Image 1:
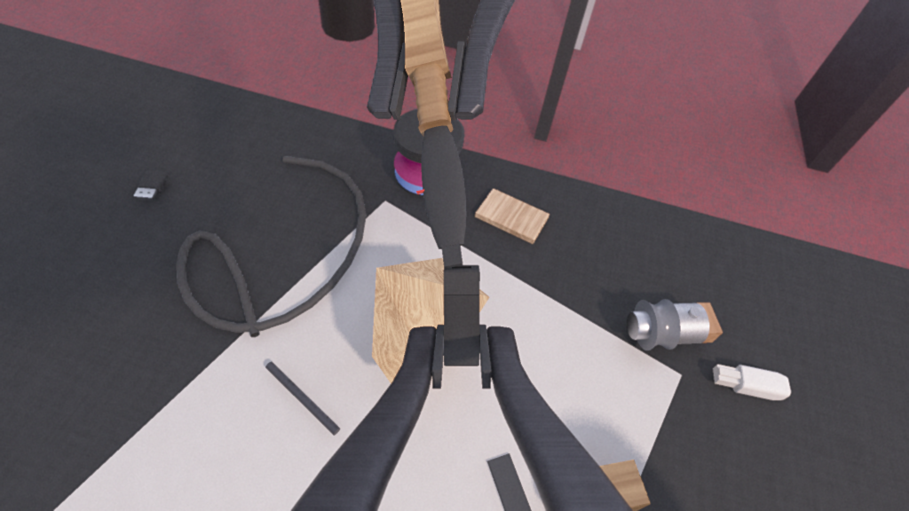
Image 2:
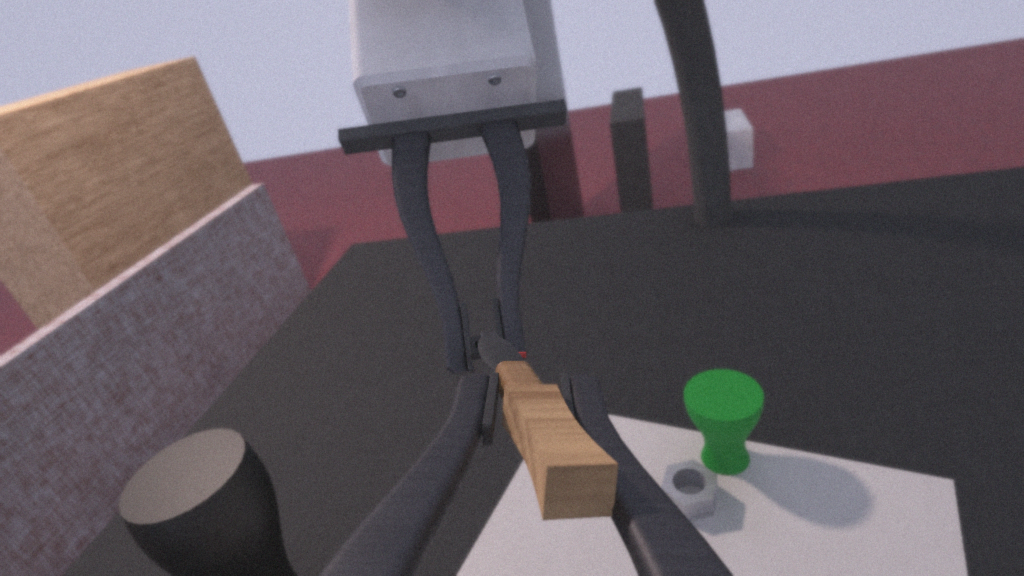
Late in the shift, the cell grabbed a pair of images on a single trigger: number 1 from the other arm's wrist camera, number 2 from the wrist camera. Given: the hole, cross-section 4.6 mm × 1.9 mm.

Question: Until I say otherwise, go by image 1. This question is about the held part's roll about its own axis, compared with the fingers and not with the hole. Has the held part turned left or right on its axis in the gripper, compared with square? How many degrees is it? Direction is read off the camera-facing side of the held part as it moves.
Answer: 4° left

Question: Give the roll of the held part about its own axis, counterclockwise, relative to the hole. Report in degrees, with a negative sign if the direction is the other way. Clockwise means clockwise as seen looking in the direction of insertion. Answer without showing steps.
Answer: -10

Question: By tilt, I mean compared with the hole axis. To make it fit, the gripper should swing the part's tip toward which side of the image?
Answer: Left

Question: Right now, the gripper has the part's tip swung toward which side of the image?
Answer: Right

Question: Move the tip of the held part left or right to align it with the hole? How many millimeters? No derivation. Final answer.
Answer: 1.9 mm right

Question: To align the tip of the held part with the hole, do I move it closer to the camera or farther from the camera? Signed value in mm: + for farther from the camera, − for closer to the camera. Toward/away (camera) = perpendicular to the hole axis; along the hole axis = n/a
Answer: 2.2

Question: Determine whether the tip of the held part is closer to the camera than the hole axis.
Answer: Yes

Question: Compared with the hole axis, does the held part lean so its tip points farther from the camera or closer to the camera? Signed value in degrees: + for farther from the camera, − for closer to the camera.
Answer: -32

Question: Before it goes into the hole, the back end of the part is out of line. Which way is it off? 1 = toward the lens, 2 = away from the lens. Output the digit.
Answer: 2
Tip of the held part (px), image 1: (453, 265)
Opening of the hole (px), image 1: (461, 267)
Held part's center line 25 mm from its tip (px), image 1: (441, 169)
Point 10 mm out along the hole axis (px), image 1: (461, 225)
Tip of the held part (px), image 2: (488, 334)
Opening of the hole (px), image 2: (483, 343)
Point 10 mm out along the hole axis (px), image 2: (480, 334)
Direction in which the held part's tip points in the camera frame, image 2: [-0.21, -0.16, 0.96]
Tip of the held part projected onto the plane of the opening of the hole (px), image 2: (488, 335)
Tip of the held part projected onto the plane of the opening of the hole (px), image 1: (453, 269)

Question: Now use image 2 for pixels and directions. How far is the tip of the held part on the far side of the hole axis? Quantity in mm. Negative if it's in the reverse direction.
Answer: 2.1

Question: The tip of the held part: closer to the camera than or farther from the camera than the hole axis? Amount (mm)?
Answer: 2.1 mm farther
